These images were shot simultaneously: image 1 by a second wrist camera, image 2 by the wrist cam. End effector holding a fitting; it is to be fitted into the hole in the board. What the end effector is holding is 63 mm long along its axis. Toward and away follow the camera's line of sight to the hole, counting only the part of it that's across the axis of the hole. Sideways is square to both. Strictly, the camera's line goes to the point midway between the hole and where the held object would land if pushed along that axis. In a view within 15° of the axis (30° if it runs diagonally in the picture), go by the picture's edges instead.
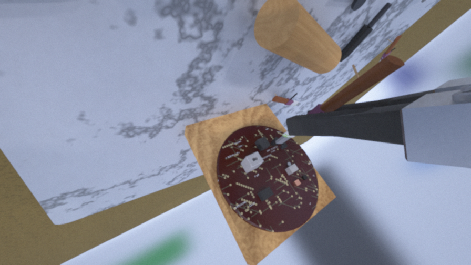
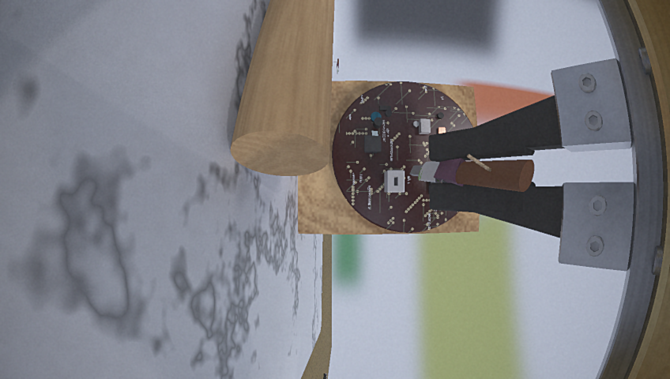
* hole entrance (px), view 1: (255, 158)
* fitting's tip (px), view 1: (278, 142)
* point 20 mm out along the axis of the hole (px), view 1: (267, 144)
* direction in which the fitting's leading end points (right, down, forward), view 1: [-0.29, 0.40, 0.87]
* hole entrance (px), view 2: (395, 181)
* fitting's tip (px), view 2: (412, 170)
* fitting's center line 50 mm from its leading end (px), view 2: (488, 173)
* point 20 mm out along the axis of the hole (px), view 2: (403, 179)
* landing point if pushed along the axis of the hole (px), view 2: (401, 174)
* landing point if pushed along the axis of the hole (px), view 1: (261, 160)
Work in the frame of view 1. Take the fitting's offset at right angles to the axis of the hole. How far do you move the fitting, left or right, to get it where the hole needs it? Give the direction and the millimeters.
3.6 mm left
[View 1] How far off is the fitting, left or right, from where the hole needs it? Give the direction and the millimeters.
3.6 mm right
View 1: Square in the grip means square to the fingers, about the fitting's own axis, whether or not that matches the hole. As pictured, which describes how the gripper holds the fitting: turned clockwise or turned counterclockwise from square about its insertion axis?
It's held turned clockwise from square.
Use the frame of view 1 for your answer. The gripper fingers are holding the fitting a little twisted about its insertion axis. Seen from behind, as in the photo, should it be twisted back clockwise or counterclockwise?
Counterclockwise
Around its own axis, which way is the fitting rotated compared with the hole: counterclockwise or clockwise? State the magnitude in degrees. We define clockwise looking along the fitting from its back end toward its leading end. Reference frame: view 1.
Hard to tell from this view: somewhere between 50 degrees clockwise and 18 degrees clockwise. I'd look again from closer, or from another side.
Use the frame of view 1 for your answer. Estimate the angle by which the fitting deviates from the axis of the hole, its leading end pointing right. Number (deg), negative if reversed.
-6
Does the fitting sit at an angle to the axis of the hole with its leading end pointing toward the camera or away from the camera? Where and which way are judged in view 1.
away
